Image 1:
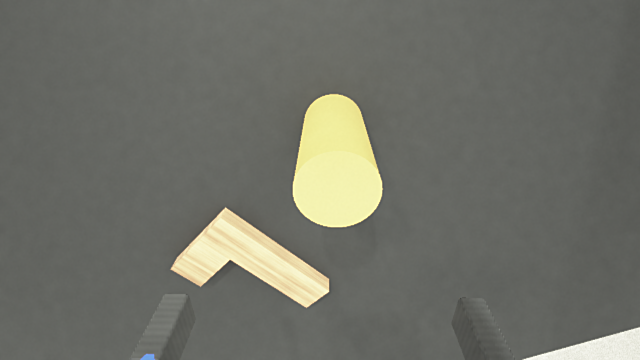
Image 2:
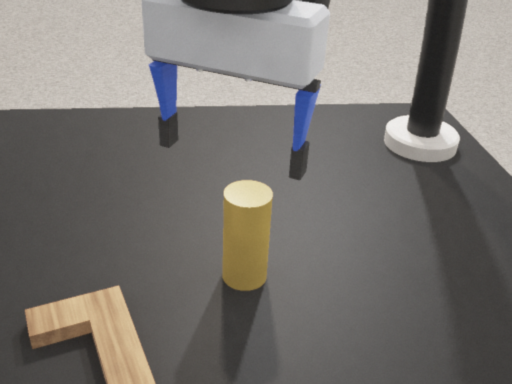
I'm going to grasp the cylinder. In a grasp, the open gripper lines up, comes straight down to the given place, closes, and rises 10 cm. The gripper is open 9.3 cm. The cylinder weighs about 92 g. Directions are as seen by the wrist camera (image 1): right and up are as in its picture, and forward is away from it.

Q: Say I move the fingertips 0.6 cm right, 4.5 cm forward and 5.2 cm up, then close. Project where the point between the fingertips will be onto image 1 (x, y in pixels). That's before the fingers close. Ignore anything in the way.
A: (333, 167)

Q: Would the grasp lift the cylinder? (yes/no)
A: yes
